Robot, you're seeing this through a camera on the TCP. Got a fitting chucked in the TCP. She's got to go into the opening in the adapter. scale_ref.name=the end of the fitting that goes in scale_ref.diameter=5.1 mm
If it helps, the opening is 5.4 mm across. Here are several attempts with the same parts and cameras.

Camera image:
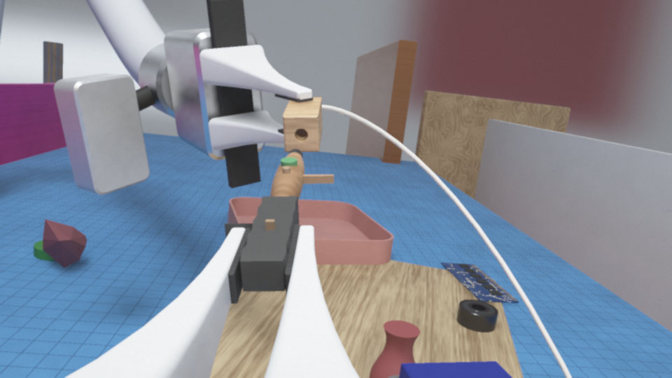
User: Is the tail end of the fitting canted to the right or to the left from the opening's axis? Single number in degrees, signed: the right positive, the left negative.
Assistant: 0

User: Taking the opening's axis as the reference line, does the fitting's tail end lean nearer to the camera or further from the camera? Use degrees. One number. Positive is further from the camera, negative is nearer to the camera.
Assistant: 0

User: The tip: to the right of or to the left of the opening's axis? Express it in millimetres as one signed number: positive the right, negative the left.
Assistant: 0.0

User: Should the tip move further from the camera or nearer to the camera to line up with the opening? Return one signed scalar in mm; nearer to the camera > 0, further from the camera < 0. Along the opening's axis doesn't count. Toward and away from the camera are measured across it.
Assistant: 0.0

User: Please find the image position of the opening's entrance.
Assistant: (301, 135)

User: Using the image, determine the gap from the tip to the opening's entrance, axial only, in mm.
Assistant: 25.3 mm

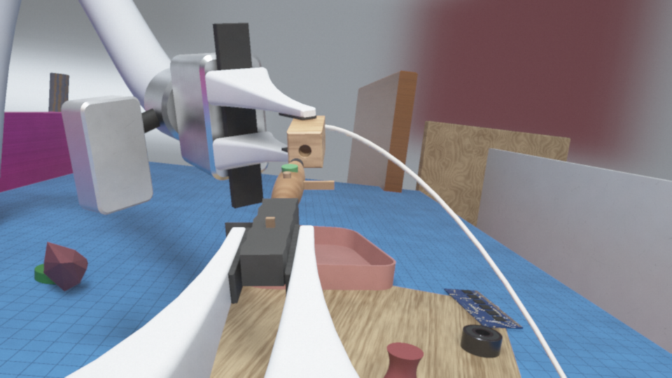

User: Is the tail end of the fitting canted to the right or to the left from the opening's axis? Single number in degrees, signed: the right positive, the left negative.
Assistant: 0

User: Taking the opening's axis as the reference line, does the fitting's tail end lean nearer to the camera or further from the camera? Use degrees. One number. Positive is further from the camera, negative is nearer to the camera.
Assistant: 0

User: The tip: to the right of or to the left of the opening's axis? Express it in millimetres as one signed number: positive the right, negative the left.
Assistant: -1.5

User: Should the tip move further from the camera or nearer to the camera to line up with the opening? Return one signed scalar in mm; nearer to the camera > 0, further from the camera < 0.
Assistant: -1.2

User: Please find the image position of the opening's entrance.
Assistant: (304, 151)

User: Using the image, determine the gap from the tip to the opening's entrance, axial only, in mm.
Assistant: 25.2 mm

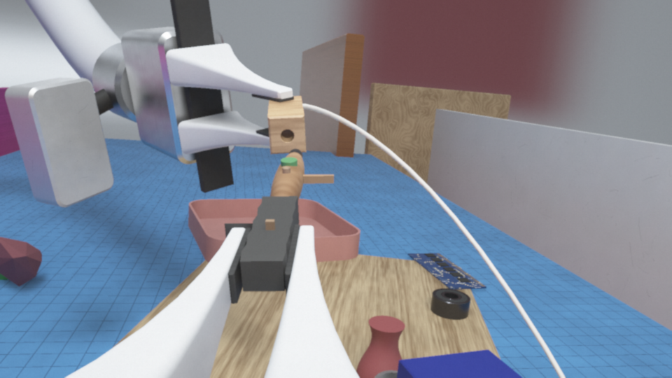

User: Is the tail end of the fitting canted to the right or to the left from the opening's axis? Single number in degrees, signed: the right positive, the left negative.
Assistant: -6

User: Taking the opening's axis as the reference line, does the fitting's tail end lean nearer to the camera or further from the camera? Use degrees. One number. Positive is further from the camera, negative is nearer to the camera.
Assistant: -1

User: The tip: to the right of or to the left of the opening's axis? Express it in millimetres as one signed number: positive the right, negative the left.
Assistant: 2.7

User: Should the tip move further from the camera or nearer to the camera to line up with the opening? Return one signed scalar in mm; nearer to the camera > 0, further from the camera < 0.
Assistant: 1.1

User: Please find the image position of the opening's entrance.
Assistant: (287, 136)

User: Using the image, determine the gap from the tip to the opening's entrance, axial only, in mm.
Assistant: 20.1 mm

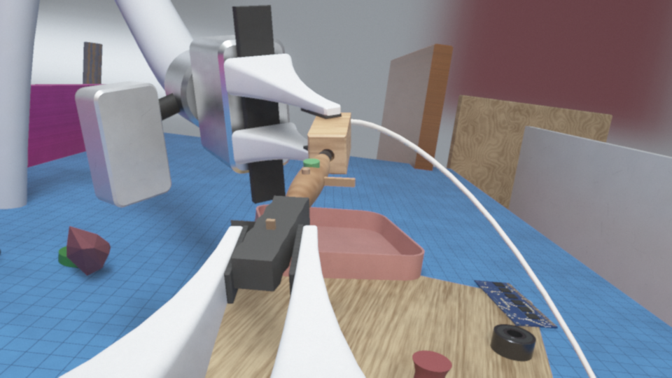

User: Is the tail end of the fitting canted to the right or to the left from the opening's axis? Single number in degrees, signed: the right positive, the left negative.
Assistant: -5

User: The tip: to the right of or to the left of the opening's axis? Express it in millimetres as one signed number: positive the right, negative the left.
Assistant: -0.6

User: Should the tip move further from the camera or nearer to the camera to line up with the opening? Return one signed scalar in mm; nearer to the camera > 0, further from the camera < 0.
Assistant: -1.7

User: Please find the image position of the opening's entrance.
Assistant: (327, 155)

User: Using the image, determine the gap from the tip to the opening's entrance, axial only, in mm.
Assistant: 6.0 mm

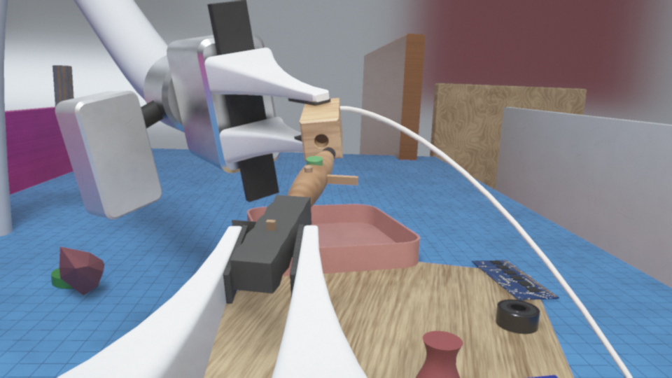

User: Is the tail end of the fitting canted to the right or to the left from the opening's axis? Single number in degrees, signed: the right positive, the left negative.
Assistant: -10

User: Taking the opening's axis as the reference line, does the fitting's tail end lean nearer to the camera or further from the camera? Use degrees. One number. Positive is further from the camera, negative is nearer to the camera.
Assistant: 2

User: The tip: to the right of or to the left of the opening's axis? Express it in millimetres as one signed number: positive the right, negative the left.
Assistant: 3.3

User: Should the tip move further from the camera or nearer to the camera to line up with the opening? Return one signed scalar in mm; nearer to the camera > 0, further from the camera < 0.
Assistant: 2.0

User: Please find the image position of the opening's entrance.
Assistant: (321, 141)

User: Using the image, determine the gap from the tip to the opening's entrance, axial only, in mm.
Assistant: 6.5 mm
